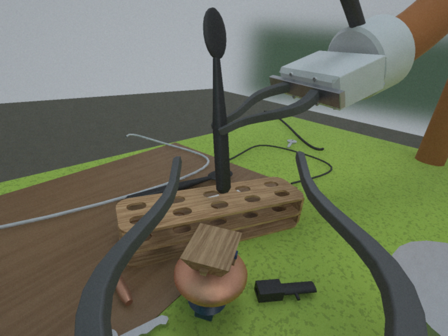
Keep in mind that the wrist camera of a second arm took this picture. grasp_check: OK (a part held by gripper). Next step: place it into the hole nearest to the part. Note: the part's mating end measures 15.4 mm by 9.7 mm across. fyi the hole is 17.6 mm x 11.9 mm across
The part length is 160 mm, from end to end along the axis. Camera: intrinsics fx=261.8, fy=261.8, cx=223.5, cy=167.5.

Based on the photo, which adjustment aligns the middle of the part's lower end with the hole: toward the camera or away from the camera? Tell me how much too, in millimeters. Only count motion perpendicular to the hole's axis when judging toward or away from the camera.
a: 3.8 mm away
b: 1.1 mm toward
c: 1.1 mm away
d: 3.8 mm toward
a
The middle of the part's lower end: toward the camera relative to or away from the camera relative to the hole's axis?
toward
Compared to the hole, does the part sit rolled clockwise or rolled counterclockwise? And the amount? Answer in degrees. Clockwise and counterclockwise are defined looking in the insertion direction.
counterclockwise, 21°
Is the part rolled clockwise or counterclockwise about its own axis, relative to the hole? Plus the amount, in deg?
counterclockwise, 21°
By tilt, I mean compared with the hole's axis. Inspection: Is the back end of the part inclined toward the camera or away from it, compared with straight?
The back end is inclined 17° away from the camera.
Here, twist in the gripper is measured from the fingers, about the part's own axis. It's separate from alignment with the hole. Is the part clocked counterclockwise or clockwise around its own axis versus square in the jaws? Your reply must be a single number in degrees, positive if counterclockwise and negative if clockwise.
21
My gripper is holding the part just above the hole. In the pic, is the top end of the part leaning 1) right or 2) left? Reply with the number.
2
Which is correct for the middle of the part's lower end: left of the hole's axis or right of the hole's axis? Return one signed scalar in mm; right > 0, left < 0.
3.0
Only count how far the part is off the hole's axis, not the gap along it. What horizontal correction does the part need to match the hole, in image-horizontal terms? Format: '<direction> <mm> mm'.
left 3.0 mm
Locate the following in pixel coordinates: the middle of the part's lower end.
(223, 192)
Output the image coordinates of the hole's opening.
(219, 204)
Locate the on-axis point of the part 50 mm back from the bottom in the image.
(220, 138)
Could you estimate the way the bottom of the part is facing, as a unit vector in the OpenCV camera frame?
[0.05, 0.99, 0.13]
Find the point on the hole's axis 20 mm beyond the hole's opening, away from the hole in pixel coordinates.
(221, 186)
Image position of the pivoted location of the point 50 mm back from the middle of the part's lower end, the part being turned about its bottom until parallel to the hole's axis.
(228, 141)
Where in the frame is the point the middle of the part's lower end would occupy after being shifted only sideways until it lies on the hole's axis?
(220, 190)
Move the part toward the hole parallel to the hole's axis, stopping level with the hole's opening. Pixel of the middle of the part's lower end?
(222, 207)
